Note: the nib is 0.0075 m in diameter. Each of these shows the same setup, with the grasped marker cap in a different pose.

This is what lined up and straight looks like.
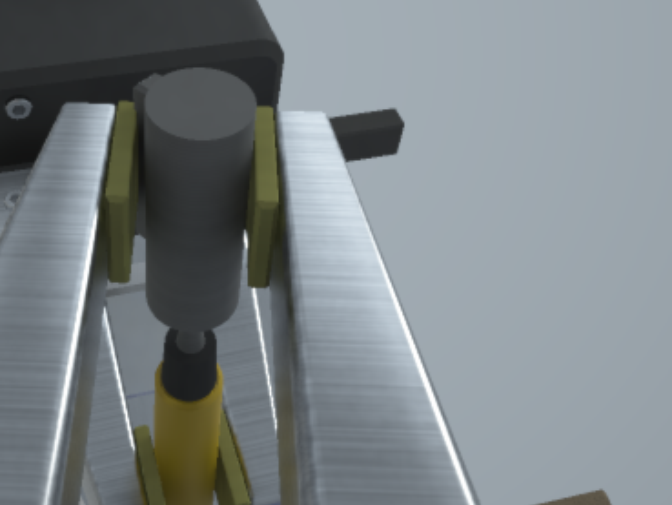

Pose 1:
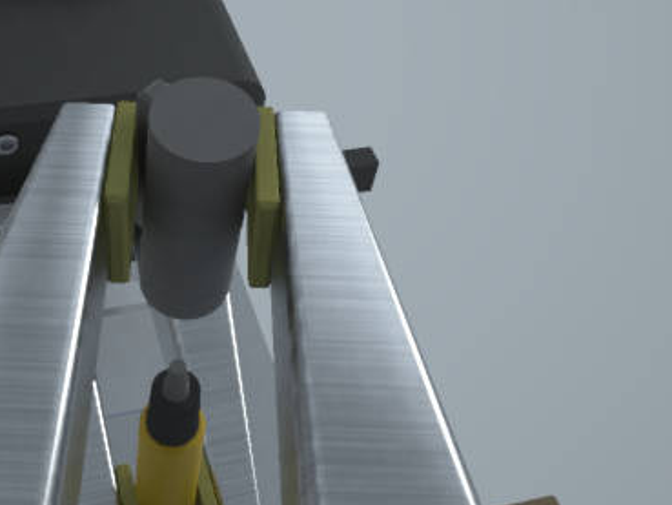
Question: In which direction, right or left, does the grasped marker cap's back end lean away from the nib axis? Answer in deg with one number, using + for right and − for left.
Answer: 1
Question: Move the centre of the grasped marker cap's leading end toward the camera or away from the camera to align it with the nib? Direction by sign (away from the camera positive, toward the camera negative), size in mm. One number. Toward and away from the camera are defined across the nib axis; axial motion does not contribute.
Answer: -4
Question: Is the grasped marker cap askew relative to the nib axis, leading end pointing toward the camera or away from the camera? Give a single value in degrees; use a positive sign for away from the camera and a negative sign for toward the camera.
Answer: 8
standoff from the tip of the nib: 13 mm

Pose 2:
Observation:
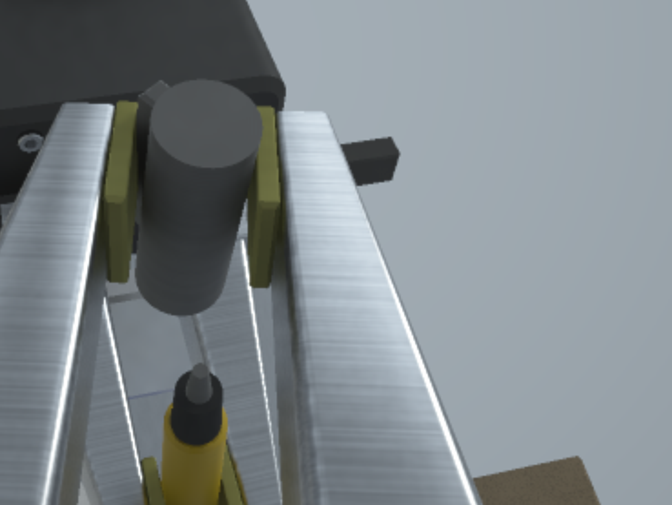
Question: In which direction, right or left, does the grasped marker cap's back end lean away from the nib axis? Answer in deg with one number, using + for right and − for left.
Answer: 4
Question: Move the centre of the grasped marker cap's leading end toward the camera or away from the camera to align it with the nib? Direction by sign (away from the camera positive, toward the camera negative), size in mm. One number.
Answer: -3
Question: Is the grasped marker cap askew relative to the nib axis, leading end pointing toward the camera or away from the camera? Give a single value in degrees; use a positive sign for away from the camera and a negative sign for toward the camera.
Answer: 7
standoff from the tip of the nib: 16 mm

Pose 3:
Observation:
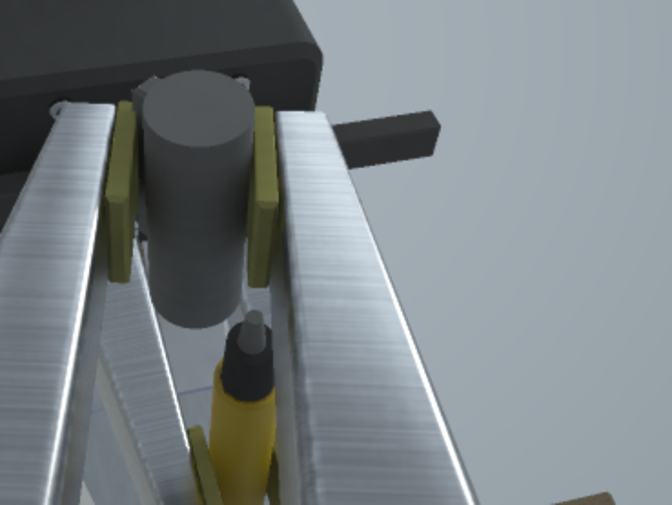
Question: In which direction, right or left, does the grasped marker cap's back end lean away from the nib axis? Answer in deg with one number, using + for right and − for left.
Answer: -1
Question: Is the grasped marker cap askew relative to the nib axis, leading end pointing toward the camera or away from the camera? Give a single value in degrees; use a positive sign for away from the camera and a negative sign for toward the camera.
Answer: 3
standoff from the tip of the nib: 5 mm

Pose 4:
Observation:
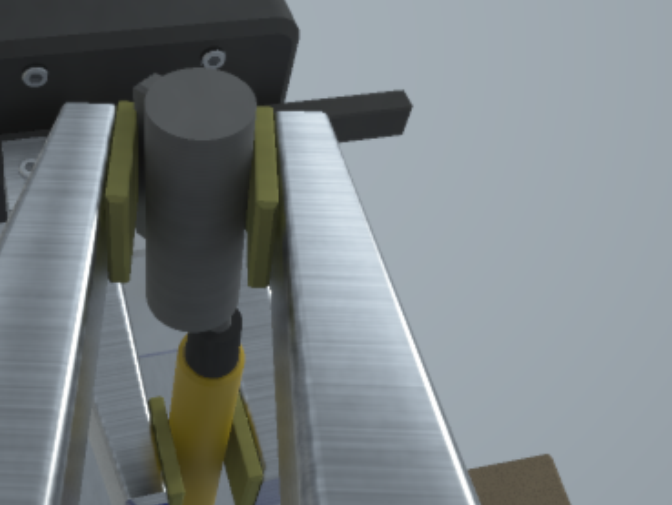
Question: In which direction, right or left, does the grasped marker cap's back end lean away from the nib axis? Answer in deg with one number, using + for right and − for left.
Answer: -3
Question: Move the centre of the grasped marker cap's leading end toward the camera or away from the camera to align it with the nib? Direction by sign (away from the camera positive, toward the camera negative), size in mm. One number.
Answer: 3
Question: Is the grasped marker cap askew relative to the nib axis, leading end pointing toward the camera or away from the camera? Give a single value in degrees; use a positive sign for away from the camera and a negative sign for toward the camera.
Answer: -2
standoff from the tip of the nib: 3 mm

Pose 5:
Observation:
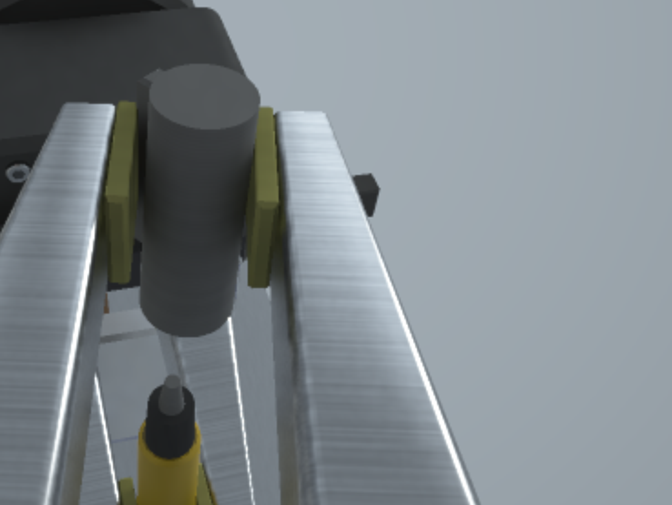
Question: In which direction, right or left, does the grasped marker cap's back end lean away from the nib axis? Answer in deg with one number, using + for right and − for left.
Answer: 1
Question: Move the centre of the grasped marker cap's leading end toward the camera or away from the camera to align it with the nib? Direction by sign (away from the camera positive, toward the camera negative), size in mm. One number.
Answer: 4
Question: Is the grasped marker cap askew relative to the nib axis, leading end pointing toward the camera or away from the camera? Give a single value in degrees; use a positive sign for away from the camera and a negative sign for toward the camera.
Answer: -2
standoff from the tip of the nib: 22 mm

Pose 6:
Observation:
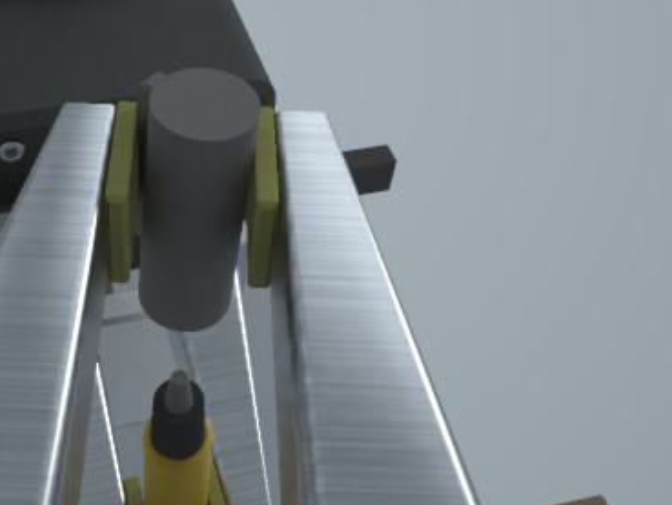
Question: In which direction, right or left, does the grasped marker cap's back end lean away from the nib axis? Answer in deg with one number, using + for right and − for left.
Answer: 3
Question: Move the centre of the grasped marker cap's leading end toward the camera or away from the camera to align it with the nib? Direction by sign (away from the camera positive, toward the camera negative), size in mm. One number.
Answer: -4
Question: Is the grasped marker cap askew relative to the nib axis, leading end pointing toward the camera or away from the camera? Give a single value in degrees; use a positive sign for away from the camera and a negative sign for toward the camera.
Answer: 0
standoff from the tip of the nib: 11 mm

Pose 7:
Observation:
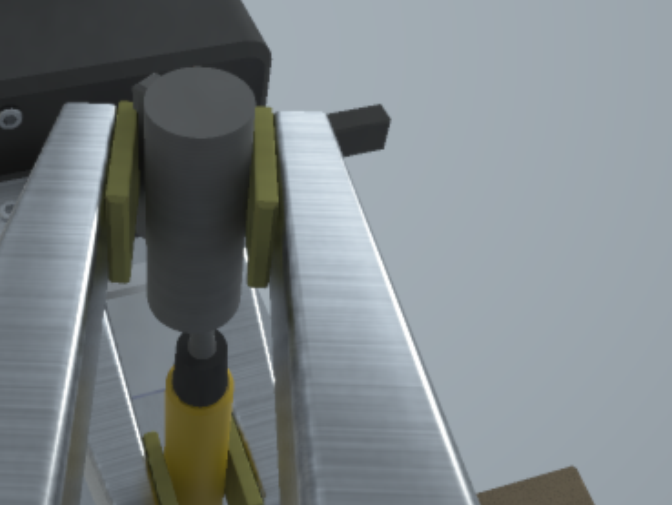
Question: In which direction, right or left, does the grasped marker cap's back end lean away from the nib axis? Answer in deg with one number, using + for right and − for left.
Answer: -1
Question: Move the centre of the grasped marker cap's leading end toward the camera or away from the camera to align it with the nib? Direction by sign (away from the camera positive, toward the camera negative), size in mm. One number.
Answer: 0
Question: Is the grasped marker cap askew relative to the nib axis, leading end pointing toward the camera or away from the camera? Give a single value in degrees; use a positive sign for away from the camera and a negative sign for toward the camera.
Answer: -1
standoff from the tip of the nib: 5 mm
